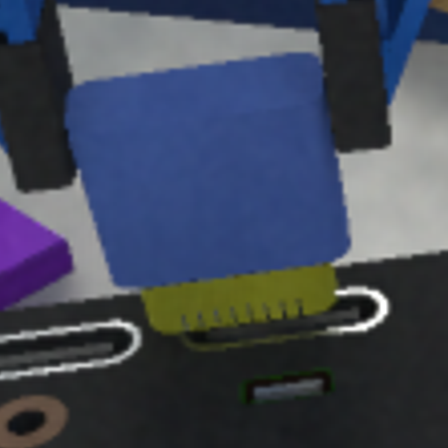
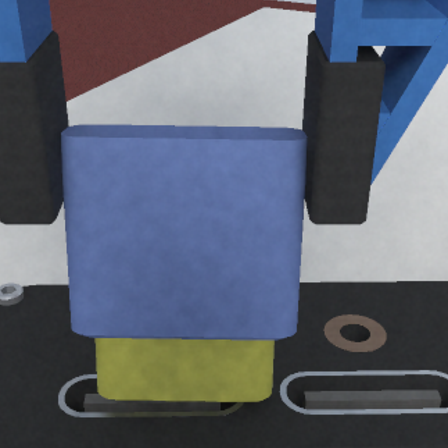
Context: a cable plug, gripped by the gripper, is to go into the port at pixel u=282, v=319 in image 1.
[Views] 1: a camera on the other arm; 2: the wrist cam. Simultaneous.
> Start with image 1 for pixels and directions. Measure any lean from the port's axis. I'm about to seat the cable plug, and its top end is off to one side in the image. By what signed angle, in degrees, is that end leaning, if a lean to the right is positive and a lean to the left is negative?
-2°
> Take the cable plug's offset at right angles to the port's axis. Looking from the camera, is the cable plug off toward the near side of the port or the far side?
Far side
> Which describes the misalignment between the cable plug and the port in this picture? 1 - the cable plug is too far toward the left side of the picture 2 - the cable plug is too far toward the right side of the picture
1
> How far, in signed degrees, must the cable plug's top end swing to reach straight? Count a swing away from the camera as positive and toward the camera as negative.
+12°
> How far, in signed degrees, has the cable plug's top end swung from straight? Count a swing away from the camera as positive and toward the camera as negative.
-12°
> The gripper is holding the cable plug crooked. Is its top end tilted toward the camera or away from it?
toward
